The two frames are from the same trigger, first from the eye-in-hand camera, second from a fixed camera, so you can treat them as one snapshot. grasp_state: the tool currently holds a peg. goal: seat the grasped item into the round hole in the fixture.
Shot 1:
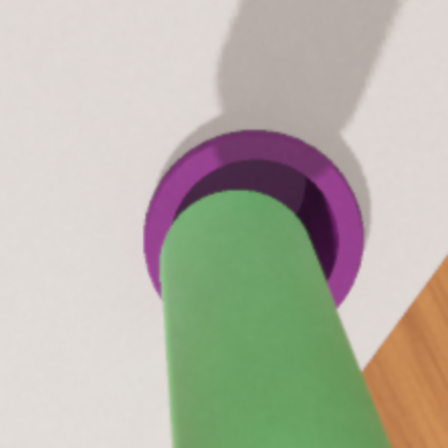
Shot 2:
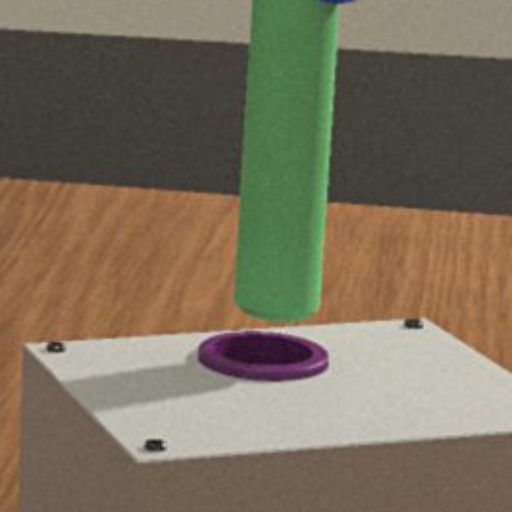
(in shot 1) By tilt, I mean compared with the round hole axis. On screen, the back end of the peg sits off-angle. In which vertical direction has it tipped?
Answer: Down
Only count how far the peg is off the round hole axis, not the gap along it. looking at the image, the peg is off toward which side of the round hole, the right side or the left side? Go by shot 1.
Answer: the left side
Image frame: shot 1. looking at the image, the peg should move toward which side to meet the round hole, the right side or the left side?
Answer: the right side
